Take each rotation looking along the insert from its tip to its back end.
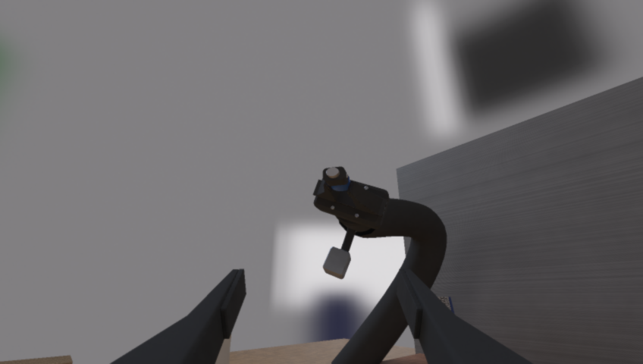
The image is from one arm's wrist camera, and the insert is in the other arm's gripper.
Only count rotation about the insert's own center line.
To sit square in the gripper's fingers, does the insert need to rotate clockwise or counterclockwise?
Clockwise
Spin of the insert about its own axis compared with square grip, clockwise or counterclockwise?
Counterclockwise
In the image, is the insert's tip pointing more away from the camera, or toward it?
Toward
